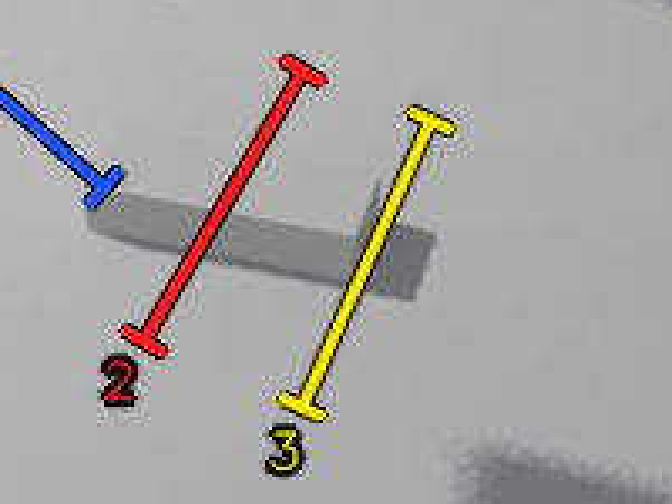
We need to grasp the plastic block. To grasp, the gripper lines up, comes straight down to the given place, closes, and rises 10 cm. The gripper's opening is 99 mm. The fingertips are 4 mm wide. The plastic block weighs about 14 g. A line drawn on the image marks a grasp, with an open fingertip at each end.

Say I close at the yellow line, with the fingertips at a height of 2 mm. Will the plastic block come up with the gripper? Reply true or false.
false
